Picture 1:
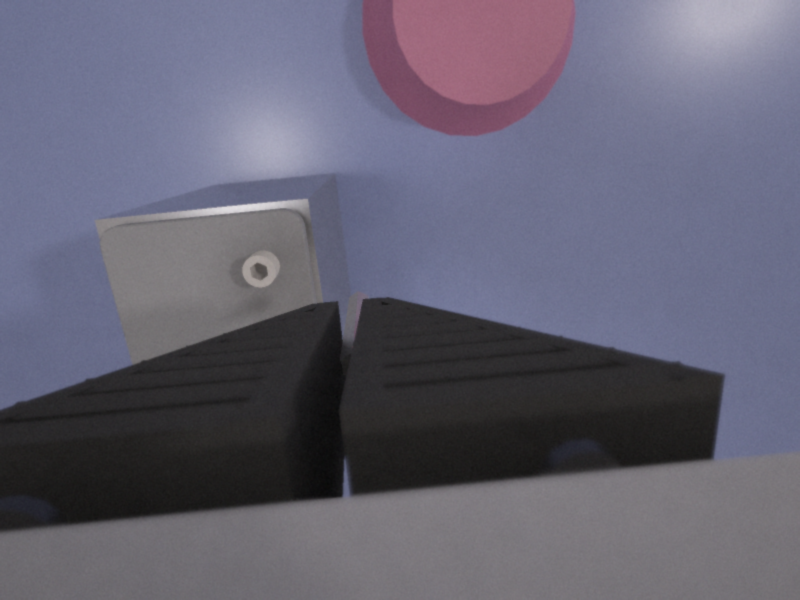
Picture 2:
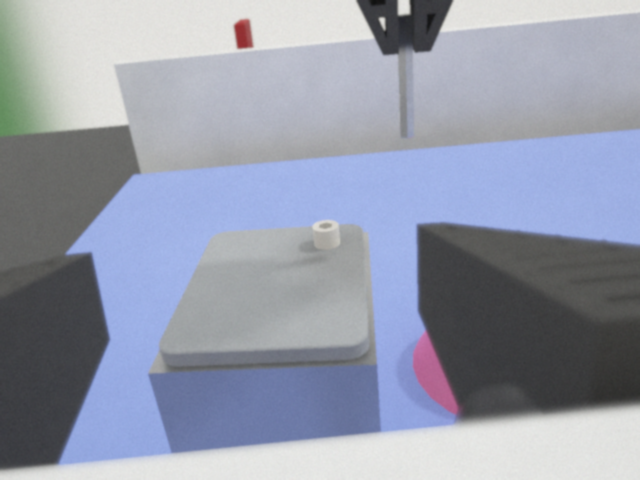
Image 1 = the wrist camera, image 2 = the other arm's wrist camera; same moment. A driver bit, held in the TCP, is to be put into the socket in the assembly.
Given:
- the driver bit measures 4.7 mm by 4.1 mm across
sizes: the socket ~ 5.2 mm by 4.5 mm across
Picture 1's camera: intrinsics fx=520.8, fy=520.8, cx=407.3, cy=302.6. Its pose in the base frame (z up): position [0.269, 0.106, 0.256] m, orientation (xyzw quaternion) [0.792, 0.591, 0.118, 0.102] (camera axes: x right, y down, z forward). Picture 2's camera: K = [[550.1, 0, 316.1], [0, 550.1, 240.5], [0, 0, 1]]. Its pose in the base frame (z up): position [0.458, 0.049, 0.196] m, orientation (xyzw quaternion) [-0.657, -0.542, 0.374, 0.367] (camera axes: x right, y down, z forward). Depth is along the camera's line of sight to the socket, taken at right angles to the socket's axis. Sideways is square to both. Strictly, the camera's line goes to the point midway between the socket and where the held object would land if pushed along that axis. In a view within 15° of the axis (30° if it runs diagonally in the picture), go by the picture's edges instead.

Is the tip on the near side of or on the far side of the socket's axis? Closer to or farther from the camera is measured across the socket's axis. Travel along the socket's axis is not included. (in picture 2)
Near side
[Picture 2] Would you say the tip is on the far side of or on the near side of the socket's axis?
Near side
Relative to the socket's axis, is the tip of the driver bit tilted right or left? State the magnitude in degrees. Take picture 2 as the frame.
0°
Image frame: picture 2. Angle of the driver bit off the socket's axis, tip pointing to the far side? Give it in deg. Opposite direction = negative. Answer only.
0
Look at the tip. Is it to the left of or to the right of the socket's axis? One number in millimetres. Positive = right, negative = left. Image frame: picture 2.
+27.4
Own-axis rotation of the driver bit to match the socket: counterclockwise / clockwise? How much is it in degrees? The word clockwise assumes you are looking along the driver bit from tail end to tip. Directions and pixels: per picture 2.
1° counterclockwise
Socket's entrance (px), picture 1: [259, 271]
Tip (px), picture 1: [359, 301]
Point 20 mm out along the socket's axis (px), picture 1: [241, 292]
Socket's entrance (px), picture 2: [325, 225]
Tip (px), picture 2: [407, 136]
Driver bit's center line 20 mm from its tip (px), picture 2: [405, 68]
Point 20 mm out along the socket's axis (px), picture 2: [320, 169]
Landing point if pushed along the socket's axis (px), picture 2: [408, 223]
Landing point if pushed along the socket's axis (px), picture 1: [361, 269]
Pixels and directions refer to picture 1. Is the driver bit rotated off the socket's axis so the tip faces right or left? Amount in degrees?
0°
